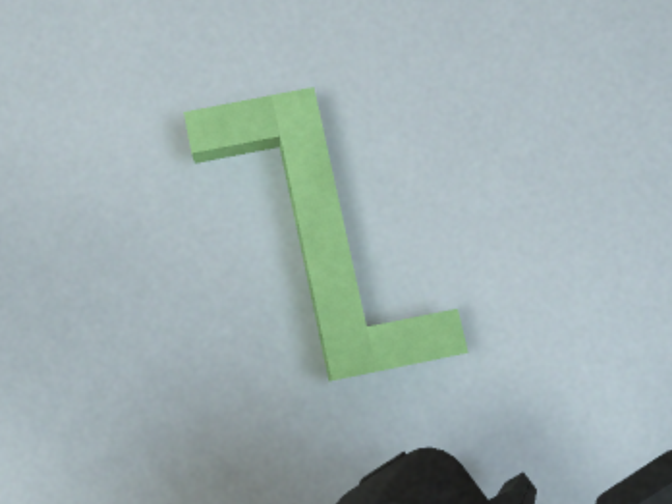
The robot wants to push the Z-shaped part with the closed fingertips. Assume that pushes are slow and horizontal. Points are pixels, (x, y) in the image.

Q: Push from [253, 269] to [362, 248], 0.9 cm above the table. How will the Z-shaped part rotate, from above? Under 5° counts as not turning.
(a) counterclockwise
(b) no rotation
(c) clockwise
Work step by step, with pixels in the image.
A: In the image, it goes mostly right.
The center of mass is at [321, 233].
The push's line passes below the center of mass.
Pushing right, below the center of mass, turns it counterclockwise.
Answer: a
